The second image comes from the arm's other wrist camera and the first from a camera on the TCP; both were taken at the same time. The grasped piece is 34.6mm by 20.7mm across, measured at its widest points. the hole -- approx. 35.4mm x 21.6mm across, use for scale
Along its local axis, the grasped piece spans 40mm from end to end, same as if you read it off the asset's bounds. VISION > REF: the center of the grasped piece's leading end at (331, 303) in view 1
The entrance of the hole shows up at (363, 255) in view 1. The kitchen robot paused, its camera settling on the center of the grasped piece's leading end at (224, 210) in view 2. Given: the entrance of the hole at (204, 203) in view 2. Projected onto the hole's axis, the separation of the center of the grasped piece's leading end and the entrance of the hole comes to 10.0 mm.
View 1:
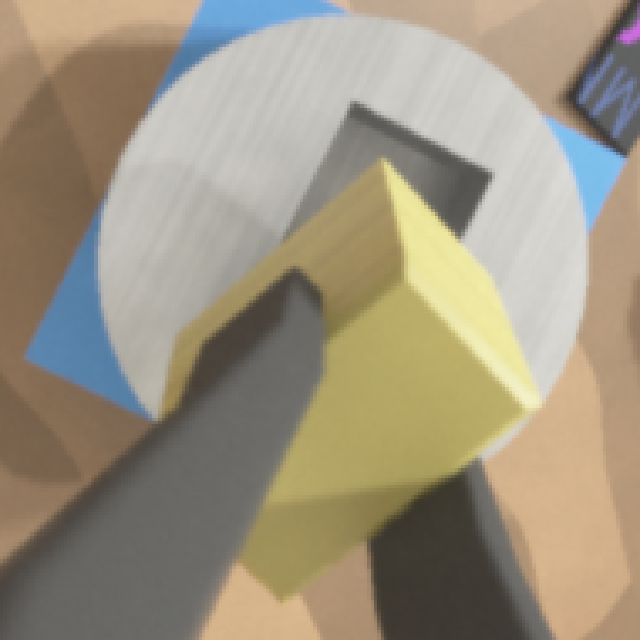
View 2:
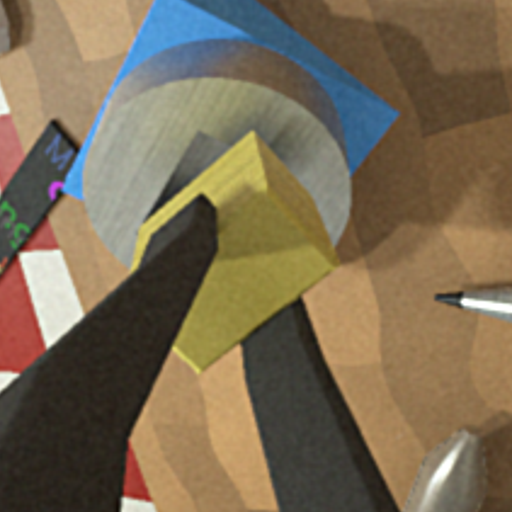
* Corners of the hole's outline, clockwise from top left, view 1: (352, 99), (495, 174), (375, 408), (232, 337)
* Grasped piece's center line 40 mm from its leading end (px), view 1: (342, 443)
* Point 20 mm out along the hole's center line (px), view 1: (387, 262)
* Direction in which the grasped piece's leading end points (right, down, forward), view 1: [0.02, -0.34, 0.94]
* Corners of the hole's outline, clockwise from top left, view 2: (198, 130), (279, 169), (210, 267), (136, 233)
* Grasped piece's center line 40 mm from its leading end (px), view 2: (231, 285)
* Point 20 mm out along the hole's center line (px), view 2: (197, 254)
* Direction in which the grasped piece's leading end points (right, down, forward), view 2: [0.02, -0.34, 0.94]
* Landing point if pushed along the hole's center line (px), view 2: (227, 185)
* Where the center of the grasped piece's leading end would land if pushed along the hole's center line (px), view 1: (322, 297)

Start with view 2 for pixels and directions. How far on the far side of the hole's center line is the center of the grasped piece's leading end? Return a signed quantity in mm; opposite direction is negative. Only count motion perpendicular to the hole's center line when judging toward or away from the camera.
-6.1

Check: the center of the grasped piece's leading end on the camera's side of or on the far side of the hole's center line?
Camera's side

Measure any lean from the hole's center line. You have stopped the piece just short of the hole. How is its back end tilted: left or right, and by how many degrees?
Right, 3°

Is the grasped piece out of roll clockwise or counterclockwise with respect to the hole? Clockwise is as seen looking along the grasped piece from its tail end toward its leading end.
Clockwise

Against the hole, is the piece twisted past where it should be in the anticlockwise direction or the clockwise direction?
clockwise

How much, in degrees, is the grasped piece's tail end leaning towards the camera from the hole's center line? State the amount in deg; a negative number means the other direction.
16

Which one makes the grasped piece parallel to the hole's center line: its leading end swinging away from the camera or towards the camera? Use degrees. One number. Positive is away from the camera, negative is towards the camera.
-16

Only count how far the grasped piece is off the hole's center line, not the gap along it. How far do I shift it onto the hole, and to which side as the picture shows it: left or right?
5.0 mm to the left

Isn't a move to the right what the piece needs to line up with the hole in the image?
No

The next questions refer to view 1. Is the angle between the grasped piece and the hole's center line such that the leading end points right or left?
Right

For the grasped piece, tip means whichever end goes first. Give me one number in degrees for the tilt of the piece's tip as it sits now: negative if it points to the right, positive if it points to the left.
-5°

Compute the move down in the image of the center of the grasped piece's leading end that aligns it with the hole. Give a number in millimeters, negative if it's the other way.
-5.6
